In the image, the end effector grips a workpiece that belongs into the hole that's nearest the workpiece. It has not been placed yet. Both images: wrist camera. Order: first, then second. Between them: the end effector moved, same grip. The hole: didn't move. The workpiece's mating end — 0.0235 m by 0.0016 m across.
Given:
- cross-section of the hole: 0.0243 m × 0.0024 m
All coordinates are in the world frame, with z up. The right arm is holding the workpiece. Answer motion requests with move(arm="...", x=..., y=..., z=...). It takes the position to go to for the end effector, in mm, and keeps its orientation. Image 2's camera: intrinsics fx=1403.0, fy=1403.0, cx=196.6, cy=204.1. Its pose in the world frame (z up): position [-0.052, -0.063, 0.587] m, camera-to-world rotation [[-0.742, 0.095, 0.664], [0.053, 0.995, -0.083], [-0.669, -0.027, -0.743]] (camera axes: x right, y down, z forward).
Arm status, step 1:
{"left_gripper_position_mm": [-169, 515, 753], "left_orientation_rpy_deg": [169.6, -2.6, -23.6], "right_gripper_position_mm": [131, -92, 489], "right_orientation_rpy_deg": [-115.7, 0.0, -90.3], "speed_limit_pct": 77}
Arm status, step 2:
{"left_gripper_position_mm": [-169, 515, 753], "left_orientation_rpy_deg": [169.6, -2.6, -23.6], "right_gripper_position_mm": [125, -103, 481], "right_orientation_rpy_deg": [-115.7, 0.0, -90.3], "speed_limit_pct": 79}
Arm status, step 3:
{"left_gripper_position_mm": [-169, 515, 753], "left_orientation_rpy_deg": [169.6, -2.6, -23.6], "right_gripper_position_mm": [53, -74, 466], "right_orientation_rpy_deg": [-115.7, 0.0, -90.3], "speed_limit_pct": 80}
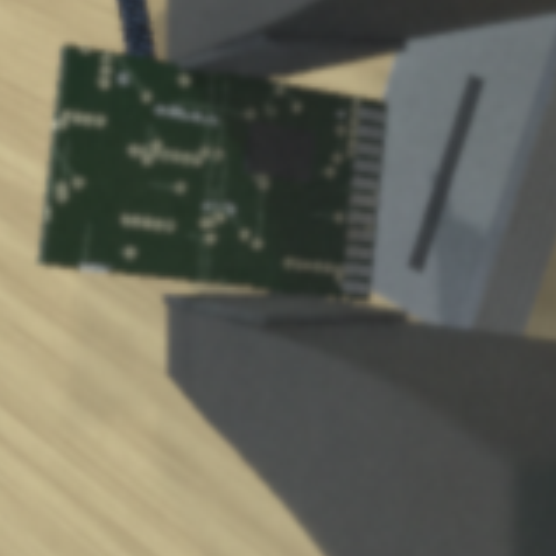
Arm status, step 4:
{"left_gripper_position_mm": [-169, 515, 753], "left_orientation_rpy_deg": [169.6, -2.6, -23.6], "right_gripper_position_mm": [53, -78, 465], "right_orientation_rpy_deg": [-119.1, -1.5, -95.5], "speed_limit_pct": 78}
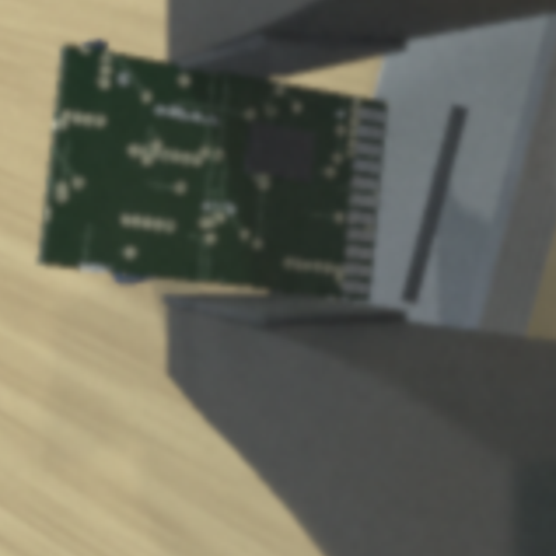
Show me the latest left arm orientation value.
[169.6, -2.6, -23.6]
